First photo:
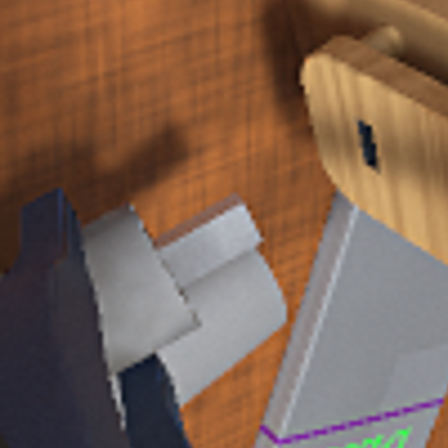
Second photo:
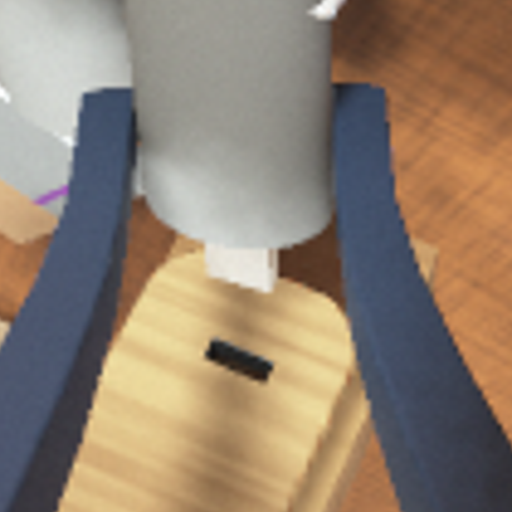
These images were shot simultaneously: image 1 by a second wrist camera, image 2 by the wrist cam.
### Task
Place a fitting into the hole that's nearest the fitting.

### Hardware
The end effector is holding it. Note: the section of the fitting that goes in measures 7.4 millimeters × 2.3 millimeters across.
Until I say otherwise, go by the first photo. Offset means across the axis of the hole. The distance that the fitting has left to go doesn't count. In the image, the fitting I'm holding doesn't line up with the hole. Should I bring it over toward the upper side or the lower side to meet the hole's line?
lower
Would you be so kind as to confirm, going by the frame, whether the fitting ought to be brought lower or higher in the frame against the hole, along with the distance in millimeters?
Lower, 1.9 mm
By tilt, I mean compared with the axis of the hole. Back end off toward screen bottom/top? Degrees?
Toward screen top, 7°
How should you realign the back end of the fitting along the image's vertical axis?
Tilt it down
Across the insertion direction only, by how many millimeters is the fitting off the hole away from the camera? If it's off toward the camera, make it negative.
+1.7 mm
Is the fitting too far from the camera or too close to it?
Too far from the camera, by 1.7 mm.
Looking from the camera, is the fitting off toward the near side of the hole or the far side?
Far side
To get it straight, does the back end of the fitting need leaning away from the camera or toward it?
Toward the camera
